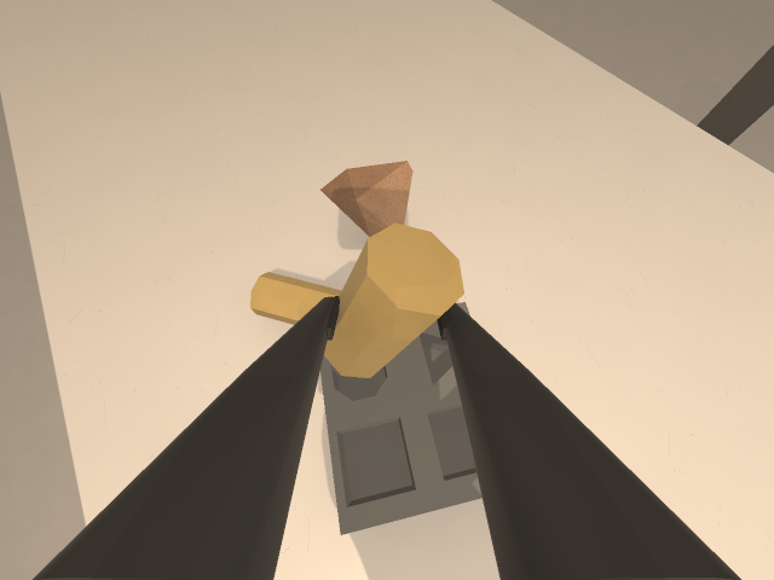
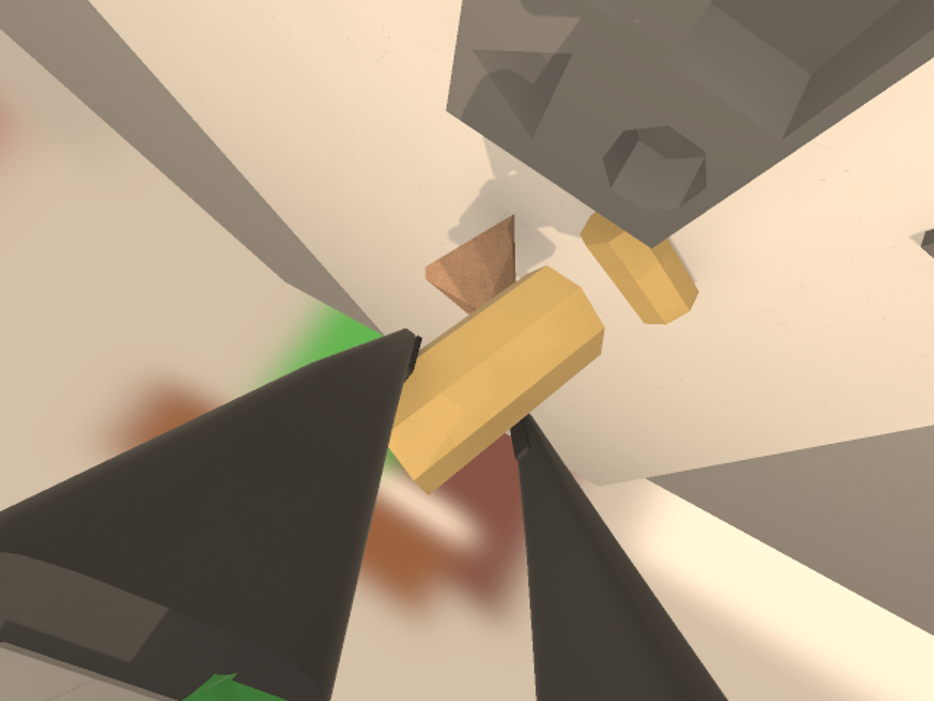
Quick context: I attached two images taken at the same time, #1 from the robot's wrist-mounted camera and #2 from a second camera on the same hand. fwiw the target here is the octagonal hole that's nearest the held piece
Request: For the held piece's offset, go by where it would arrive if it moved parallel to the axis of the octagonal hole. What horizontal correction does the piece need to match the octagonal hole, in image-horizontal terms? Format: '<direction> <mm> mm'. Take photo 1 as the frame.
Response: left 4 mm

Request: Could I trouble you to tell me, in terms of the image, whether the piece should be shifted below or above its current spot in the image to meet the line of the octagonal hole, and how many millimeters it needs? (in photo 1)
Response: Above, 2 mm

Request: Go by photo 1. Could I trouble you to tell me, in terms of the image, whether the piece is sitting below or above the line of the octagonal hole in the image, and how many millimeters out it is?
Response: Below, 2 mm

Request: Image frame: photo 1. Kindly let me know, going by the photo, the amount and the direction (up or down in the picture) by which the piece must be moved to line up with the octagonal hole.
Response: Up, 2 mm

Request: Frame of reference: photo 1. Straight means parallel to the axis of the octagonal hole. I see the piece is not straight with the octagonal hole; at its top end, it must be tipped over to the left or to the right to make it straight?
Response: It must be tipped to the left.

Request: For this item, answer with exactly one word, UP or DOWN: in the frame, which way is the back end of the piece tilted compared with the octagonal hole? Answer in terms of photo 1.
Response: UP

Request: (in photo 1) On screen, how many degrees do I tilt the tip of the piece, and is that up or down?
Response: 4.9°, up

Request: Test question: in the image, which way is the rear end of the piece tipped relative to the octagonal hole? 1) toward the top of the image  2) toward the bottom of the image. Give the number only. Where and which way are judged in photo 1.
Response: 1
